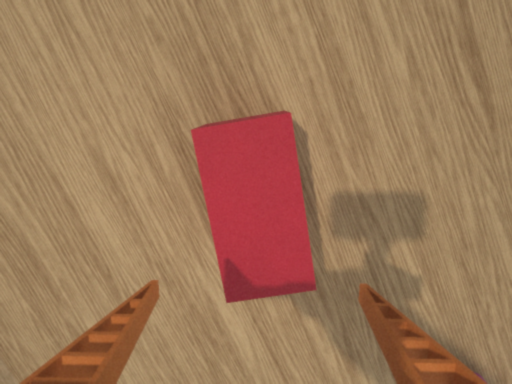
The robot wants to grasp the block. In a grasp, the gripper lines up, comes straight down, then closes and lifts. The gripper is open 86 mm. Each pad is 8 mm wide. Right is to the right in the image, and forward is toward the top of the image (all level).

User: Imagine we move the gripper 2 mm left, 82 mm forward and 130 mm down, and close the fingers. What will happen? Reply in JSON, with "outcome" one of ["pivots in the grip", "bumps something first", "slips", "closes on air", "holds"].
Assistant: {"outcome": "closes on air"}
